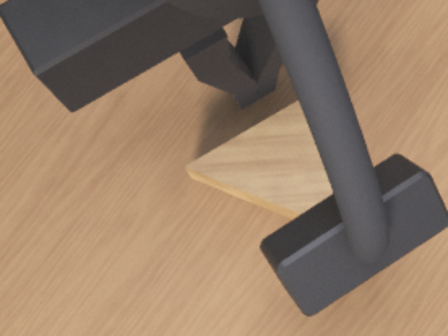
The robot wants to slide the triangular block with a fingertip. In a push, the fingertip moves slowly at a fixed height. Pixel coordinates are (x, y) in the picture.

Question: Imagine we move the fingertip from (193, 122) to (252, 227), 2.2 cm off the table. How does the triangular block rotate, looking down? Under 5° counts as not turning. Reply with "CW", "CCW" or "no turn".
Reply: CCW
